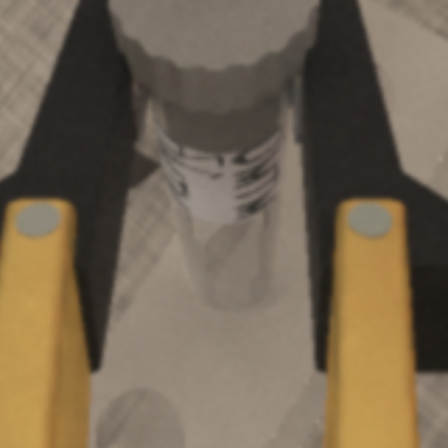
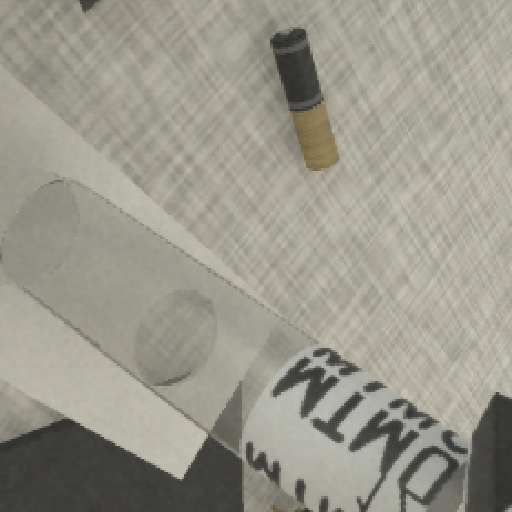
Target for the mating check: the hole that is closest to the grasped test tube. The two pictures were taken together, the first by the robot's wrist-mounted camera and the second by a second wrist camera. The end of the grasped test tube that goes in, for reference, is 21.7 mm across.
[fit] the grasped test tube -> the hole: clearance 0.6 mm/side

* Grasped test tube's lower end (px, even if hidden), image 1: (231, 266)
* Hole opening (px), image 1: (246, 265)
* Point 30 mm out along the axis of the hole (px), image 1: (207, 257)
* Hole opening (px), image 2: (27, 228)
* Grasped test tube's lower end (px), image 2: (44, 231)
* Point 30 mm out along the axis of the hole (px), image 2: (107, 265)
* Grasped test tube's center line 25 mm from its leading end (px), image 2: (135, 297)
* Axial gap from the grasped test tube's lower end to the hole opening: 0.83 cm
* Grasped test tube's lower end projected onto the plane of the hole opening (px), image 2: (24, 222)
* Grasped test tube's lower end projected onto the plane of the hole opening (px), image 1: (241, 268)

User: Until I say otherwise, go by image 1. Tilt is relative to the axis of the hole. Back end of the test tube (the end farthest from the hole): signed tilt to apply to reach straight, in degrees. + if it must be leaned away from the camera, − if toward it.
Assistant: 13°

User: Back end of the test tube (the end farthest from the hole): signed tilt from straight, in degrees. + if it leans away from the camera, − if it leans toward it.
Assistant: -13°

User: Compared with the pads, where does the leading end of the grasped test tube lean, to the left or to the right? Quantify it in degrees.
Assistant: 0°

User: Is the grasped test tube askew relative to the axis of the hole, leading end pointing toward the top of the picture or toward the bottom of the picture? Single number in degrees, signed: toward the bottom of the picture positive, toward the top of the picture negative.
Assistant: 17

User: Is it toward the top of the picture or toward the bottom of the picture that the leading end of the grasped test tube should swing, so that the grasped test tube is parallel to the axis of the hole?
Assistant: Up

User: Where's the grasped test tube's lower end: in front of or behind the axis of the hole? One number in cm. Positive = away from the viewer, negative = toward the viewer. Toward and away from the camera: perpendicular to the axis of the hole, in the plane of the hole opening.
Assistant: 0.11

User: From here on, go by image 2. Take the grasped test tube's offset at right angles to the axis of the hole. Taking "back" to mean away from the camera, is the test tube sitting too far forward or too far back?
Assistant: too far forward
